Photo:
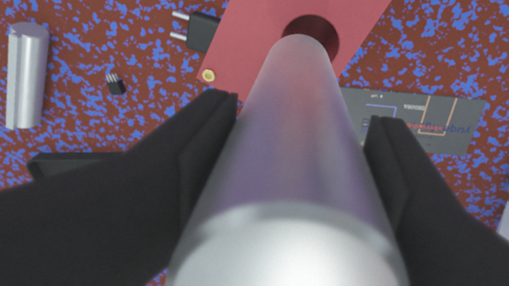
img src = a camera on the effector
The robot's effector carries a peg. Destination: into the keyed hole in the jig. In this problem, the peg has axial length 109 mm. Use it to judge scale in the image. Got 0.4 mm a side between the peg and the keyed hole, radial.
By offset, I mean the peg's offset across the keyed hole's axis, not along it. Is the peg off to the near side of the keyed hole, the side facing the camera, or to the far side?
far
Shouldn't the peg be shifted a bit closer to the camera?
Yes
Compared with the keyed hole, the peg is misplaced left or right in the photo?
Left
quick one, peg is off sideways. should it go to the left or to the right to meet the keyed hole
to the right
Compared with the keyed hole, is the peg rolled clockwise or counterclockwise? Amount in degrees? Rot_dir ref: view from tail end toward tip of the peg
Counterclockwise, 22 deg
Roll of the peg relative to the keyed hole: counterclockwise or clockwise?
Counterclockwise
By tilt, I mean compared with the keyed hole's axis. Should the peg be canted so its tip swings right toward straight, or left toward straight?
Right
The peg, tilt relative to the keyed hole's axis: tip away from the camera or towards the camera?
Away
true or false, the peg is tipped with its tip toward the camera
false
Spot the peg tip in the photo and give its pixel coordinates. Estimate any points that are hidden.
(297, 65)
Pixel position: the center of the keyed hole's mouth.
(309, 44)
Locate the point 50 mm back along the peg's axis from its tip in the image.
(295, 108)
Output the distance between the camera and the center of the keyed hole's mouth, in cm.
15.3 cm
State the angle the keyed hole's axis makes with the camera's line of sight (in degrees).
18 deg
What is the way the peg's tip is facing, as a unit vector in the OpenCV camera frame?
[0.01, -0.36, 0.93]
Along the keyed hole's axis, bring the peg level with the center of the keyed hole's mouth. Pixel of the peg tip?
(300, 50)
